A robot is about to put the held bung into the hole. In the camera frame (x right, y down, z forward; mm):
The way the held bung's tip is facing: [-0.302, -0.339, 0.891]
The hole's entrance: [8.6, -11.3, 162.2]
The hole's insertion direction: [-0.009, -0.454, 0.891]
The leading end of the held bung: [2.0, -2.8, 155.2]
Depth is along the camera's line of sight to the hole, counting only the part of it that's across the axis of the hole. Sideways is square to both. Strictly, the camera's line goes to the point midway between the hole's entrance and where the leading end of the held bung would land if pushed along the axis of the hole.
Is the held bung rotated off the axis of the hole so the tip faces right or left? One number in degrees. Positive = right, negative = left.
-18

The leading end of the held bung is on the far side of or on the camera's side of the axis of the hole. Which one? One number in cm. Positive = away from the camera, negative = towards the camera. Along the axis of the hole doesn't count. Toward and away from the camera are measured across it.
+0.37

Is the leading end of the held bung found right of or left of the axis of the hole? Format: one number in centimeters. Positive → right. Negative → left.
-0.70

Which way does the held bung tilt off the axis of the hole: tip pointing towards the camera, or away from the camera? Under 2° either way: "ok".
away
